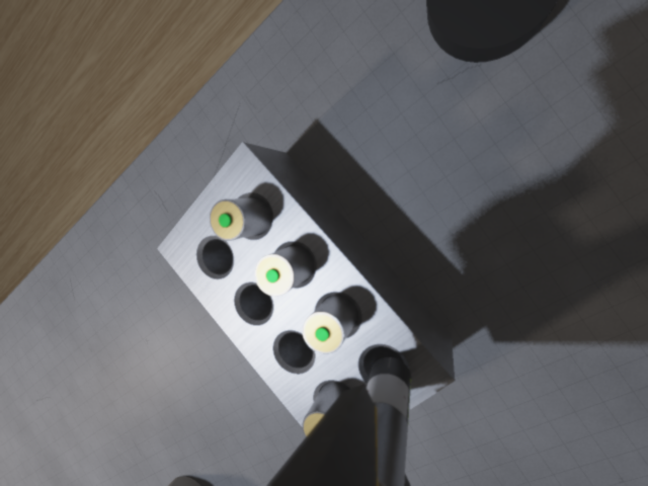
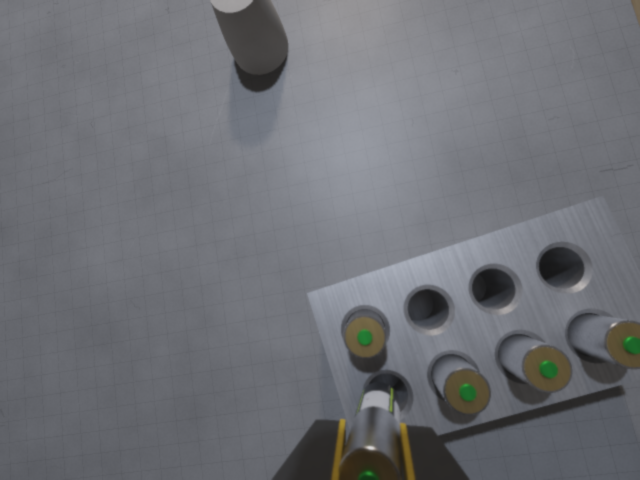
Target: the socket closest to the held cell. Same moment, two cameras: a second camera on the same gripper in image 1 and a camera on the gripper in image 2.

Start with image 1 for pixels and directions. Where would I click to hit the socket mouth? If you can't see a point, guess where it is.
[382, 368]
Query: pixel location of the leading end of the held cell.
[391, 374]
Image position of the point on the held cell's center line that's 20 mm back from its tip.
[384, 413]
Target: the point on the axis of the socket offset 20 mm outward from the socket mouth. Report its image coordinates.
[372, 400]
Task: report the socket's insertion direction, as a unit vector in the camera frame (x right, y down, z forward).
[0.32, -0.15, 0.94]
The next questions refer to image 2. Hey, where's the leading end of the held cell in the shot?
[379, 401]
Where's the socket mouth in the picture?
[387, 395]
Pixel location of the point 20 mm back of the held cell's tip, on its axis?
[376, 424]
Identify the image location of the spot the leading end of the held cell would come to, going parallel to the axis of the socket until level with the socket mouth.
[379, 401]
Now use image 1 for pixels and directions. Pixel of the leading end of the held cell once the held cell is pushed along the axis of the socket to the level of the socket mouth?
[391, 373]
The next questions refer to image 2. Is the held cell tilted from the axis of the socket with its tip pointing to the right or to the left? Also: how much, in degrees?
5° right
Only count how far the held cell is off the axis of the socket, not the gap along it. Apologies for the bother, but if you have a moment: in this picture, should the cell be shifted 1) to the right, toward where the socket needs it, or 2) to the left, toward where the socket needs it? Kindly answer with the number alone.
1
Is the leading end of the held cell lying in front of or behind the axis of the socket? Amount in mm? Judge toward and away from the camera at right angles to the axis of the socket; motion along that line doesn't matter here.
1.7 mm behind
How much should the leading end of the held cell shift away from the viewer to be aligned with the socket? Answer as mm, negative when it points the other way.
-1.7
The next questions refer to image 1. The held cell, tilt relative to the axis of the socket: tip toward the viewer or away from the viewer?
Toward
